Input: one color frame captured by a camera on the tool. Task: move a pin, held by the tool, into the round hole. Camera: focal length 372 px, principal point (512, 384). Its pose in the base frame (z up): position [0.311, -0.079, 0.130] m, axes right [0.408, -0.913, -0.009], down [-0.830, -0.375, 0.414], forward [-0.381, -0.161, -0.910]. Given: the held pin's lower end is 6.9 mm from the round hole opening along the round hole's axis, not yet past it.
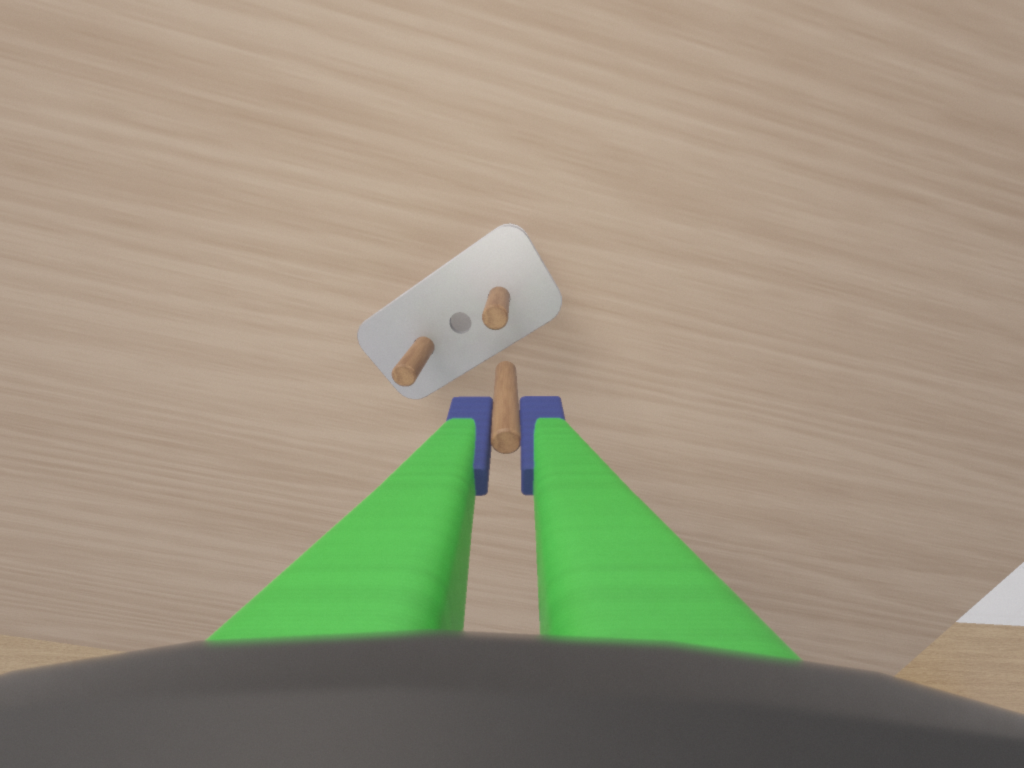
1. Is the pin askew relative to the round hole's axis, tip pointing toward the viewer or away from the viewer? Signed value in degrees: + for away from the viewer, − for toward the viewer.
0
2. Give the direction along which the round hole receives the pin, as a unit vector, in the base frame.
[0.00, 0.00, -1.00]
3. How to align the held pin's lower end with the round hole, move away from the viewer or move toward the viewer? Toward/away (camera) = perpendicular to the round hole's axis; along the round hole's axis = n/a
Toward
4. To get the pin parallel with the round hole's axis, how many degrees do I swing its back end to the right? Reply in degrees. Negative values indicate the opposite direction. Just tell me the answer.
-1
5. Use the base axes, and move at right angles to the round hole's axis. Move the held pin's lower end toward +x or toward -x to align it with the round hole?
+x
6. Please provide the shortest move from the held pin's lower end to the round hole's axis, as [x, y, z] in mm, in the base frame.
[5.9, 17.9, 0.0]
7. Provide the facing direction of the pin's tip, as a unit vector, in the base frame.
[-0.01, 0.02, -1.00]
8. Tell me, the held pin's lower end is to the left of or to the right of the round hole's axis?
Right
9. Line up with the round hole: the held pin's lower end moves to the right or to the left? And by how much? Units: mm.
16.8 mm left
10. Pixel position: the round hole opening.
(460, 323)
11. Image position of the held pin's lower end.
(505, 370)
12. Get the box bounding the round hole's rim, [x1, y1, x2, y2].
[449, 312, 471, 333]
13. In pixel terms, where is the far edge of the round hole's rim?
(458, 333)
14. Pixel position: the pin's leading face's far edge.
(503, 378)
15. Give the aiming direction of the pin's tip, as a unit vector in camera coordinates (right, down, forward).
[-0.02, -0.41, 0.91]
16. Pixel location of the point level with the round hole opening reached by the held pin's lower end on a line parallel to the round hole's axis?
(506, 362)
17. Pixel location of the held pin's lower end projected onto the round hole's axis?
(457, 329)
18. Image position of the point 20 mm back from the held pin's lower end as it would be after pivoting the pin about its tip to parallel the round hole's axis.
(503, 400)
